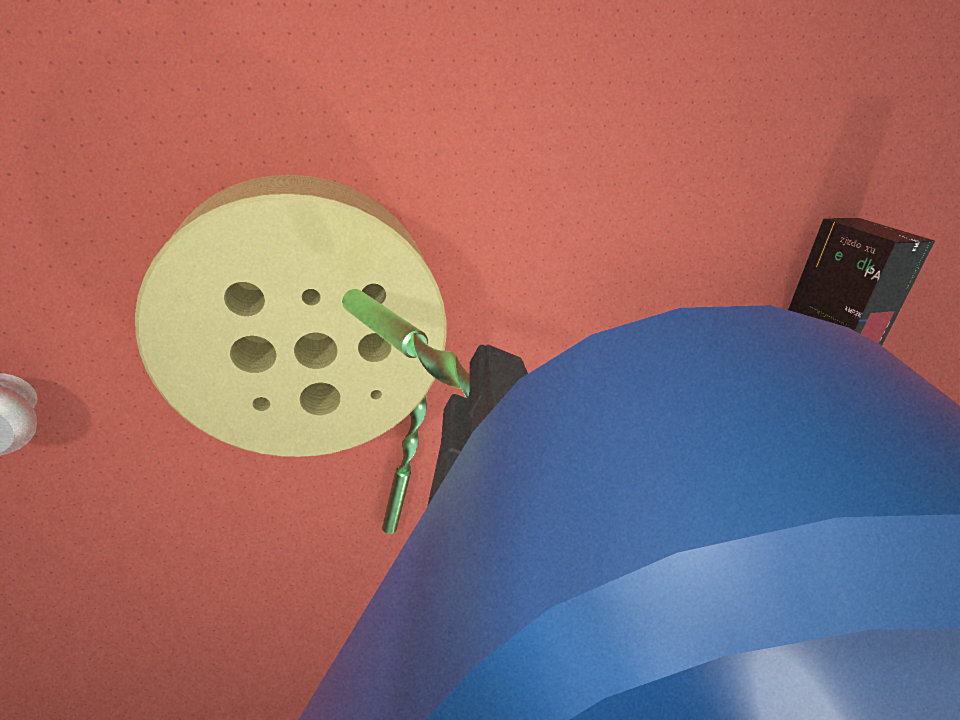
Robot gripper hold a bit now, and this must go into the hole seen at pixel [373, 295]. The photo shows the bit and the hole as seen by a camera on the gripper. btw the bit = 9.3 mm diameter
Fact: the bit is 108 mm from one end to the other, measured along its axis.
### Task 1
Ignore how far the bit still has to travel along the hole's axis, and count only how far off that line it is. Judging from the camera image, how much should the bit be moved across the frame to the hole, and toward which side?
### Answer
8.2 mm toward the right
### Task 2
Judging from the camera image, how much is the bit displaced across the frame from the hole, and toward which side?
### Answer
8.2 mm toward the left
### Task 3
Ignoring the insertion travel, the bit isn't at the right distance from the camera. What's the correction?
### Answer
Move it farther from the camera.
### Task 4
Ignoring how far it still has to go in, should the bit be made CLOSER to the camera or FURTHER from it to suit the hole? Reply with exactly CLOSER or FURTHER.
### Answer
FURTHER
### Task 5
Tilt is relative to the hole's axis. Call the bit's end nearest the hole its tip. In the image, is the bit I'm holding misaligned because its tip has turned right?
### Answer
No
